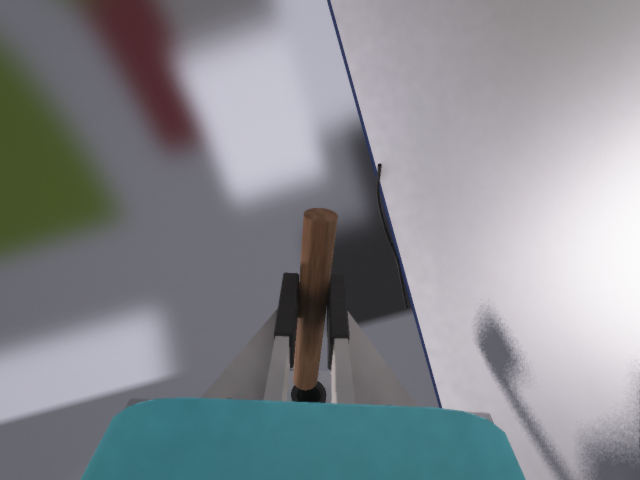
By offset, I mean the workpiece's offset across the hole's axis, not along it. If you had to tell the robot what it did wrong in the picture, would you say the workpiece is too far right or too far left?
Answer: I'd say it's too far left.
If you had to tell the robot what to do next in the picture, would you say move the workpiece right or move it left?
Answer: I'd say move it right.
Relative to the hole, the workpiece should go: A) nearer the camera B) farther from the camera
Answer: B
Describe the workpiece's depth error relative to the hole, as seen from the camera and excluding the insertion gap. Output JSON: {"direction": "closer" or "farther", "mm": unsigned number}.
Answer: {"direction": "closer", "mm": 1.1}
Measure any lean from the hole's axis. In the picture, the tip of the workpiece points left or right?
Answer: left
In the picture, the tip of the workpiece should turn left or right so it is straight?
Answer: right
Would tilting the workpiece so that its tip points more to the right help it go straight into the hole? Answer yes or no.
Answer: yes
